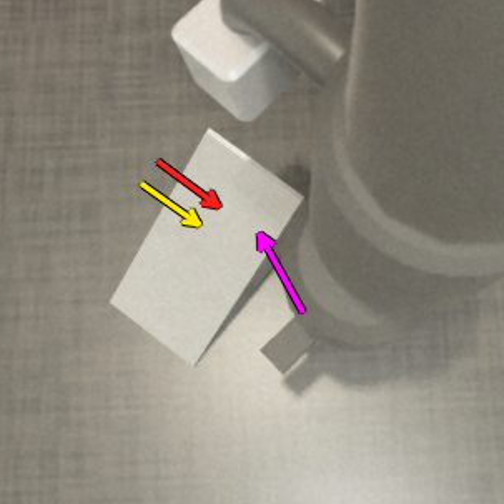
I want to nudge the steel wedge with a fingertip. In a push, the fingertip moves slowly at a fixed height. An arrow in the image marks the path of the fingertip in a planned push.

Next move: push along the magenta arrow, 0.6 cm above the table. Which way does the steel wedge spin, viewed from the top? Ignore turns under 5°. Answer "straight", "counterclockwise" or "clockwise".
counterclockwise
